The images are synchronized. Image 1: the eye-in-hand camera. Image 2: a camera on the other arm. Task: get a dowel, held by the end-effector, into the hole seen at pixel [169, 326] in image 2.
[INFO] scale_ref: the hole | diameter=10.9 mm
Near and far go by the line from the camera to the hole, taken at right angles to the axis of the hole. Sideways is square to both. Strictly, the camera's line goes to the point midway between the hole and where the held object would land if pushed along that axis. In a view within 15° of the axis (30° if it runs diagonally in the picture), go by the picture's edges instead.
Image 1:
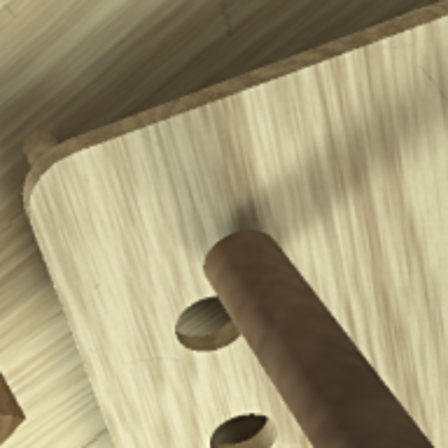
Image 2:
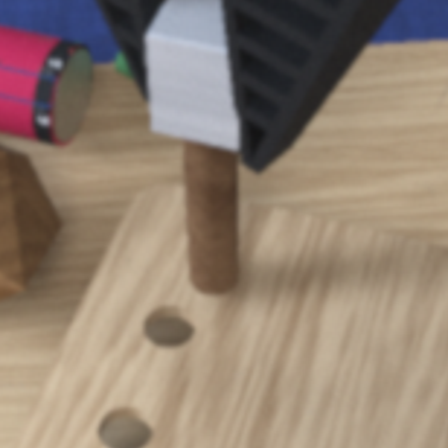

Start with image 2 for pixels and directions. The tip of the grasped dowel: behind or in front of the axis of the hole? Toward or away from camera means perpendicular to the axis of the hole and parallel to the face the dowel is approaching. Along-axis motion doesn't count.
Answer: Behind
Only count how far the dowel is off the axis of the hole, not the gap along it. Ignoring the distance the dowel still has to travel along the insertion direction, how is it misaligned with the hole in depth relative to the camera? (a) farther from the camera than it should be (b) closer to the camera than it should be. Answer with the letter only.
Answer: a
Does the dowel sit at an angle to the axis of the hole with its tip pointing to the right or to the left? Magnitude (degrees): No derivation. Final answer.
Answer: 0 degrees
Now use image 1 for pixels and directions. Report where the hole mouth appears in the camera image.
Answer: [211, 324]
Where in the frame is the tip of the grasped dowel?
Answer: [238, 257]
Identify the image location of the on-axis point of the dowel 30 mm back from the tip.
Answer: [338, 400]
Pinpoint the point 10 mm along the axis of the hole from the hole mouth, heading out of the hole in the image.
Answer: [237, 367]
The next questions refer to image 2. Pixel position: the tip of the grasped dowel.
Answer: [214, 278]
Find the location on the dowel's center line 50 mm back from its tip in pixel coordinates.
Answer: [209, 107]
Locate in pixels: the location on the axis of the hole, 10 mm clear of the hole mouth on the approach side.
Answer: [166, 297]
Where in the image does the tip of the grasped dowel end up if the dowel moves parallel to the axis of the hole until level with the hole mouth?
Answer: [214, 285]
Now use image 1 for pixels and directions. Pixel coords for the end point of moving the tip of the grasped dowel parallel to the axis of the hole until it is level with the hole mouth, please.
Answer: [232, 248]
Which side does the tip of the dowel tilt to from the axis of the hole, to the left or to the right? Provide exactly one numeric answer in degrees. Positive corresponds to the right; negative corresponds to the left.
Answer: 0
